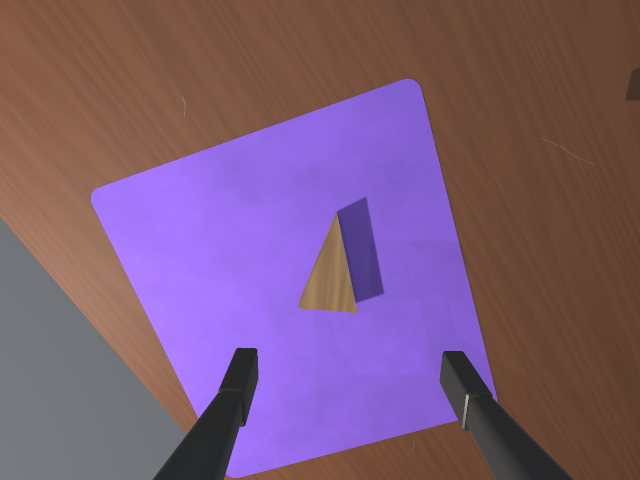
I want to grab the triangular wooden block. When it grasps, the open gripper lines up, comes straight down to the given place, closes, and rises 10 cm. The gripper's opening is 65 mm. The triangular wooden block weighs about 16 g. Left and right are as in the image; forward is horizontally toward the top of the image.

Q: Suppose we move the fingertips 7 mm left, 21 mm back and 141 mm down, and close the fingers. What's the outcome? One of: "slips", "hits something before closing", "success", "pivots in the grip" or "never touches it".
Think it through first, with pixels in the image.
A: Open fingertips: (283, 278) and (370, 279)
Their height above the table: 5 mm
Way in: clear.
The fingers overlap it by 12 mm from their tips.
Width at the pads: 34 mm
Once gripped, the pads press on it about 15° from head-on.
Weight: about 16 g
Center of mass: (330, 276), 4 mm horizontally from the middle of where it's gripped
The pads can hold that.
Answer: success

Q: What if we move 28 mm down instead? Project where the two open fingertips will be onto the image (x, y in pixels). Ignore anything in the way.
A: (270, 325) and (420, 327)

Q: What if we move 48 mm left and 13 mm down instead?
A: (142, 344) and (307, 346)

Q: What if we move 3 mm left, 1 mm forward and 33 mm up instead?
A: (226, 431) and (469, 435)

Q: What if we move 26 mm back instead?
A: (261, 424) and (434, 427)

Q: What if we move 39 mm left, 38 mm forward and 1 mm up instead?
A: (135, 262) and (333, 265)

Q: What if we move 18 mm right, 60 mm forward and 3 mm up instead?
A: (306, 196) and (518, 199)

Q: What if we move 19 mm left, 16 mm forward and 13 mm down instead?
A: (211, 306) and (382, 308)

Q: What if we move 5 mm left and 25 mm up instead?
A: (227, 414) and (451, 418)
